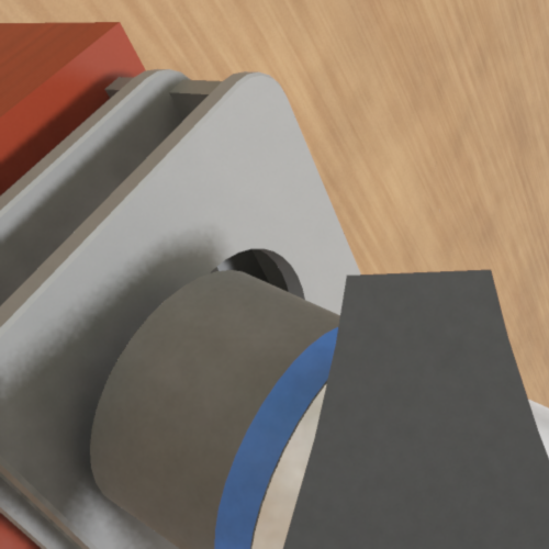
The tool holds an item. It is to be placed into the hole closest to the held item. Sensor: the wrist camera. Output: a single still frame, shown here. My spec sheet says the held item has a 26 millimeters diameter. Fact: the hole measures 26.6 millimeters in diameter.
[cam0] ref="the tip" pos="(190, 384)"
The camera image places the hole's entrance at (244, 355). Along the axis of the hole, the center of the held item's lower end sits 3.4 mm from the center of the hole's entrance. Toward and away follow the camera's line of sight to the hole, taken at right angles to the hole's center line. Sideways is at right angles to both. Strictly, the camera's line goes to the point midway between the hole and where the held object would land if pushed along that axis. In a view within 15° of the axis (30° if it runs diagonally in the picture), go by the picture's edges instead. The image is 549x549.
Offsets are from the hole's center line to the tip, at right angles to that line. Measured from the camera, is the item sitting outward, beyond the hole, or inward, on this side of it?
Inward
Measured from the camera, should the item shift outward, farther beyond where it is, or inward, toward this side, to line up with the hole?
Outward
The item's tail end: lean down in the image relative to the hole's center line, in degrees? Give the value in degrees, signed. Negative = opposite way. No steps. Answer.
+10
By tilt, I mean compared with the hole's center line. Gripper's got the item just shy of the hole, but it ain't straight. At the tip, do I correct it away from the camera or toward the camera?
Away
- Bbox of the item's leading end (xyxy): [87, 269, 269, 504]
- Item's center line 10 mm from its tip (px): (262, 424)
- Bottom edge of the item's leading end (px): (130, 504)
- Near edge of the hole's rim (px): (174, 333)
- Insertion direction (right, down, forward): [-0.87, -0.08, 0.48]
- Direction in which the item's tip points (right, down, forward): [-0.85, -0.27, 0.45]
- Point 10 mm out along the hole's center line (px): (310, 372)
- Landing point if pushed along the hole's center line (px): (167, 377)
